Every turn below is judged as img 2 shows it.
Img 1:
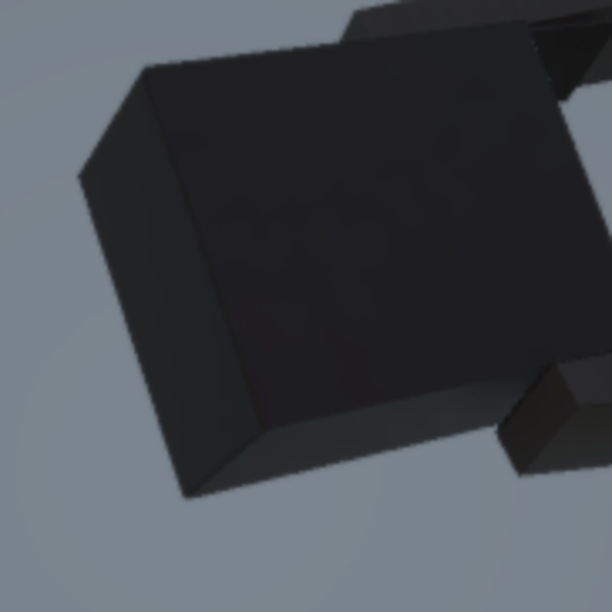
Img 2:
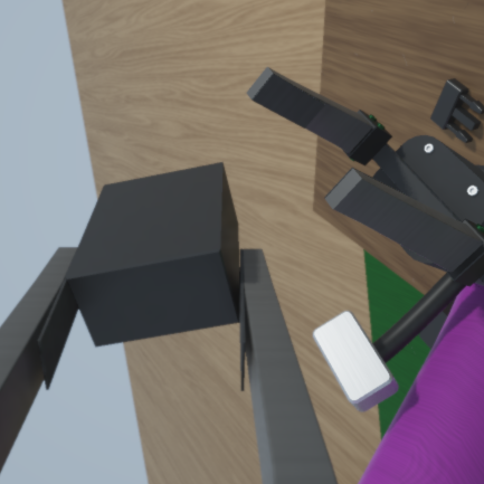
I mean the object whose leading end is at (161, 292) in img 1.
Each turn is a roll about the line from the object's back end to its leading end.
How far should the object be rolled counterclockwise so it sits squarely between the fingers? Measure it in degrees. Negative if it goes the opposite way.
-13

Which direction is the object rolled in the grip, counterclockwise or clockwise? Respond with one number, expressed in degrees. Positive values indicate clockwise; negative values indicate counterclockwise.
-13

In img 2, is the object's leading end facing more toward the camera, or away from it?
Away
